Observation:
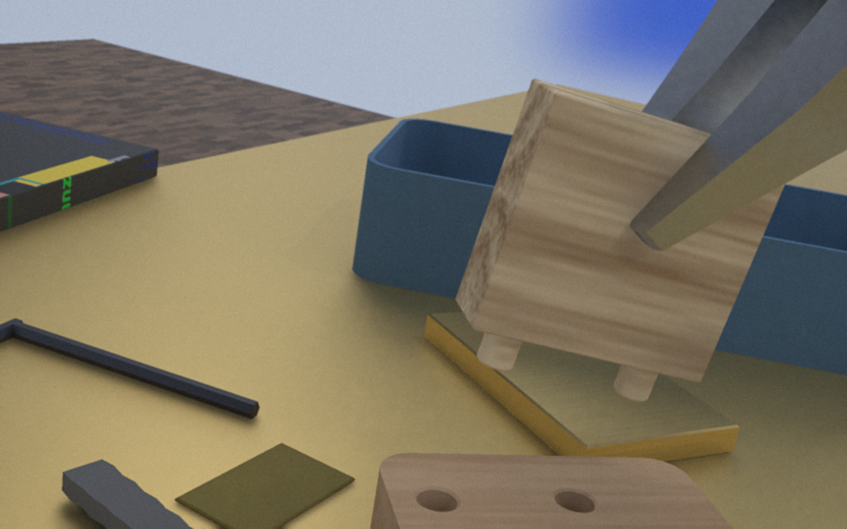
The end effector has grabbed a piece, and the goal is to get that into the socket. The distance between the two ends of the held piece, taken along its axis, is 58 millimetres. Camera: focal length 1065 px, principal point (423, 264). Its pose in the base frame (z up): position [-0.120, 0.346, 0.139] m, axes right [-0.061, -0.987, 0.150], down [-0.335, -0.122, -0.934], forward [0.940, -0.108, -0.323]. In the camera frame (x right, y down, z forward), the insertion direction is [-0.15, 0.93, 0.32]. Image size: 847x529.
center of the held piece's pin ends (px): (563, 379)
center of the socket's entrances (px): (507, 499)
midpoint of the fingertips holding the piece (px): (619, 220)
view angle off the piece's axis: 71°
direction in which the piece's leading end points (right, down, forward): [-0.31, 0.91, 0.27]
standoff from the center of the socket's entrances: 29.8 mm
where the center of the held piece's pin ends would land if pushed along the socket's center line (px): (537, 499)
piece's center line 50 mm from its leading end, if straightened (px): (611, 151)
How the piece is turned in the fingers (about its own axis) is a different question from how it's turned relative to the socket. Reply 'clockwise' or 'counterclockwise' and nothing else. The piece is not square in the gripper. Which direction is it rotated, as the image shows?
clockwise
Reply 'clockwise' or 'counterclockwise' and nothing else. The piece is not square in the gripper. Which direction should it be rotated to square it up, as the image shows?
counterclockwise
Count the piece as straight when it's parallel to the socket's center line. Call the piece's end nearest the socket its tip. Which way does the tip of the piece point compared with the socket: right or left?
Left
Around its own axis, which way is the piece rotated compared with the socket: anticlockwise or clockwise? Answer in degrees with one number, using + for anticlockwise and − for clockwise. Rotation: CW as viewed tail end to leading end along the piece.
-2
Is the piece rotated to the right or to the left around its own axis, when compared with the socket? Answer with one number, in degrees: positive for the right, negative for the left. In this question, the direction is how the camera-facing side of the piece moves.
-2
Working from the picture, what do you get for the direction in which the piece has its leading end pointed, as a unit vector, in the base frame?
[-0.03, 0.16, -0.99]
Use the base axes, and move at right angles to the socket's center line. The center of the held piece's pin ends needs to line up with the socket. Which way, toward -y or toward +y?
+y
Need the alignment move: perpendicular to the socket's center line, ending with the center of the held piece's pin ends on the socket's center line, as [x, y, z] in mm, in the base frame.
[-1.1, 6.9, 0.0]
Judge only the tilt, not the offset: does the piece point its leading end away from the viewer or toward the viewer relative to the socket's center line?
toward
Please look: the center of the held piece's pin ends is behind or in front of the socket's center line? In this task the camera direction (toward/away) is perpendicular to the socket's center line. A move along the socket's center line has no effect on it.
behind
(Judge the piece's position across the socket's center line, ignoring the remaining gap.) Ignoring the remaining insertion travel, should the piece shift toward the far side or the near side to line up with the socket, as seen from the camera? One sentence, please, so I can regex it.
It should shift toward the near side.
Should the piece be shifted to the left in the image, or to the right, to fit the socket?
It should be shifted to the left.
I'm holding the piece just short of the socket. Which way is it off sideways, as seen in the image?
Right.
